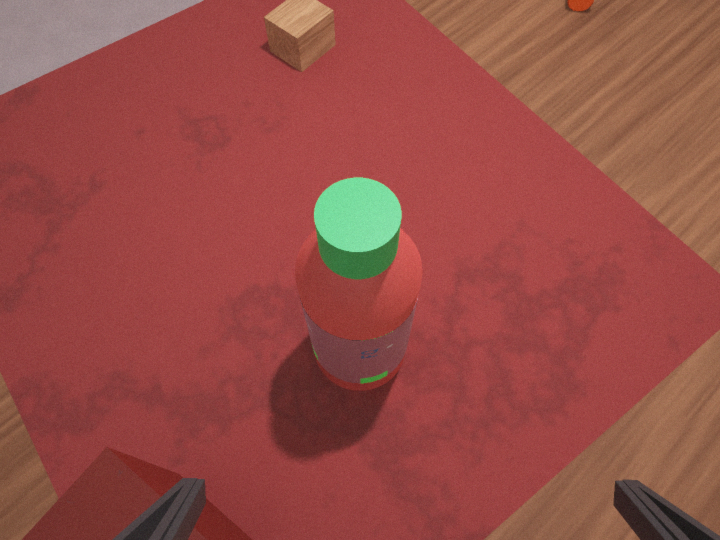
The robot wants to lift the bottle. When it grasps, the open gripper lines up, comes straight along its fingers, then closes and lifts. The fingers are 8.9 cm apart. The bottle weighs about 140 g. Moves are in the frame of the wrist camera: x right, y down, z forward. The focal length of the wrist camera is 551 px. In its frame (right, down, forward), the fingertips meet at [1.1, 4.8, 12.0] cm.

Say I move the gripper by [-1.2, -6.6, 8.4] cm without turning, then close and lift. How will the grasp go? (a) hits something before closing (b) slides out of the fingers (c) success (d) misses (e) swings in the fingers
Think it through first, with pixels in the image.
Open fingertips: [236, 223] and [476, 224]
Their height above the table: 10.5 cm
Way in: clear.
The fingers overlap it by 3.4 cm from their tips.
Width at the pads: 2.9 cm
Once gripped, the pads press on it about 25° from head-on.
Weight: about 140 g
Center of mass: [359, 304]
The pads can hold that.
Answer: c

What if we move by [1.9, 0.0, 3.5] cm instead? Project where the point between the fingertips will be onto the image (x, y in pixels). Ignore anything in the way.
[467, 441]

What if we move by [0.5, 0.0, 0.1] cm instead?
[429, 490]
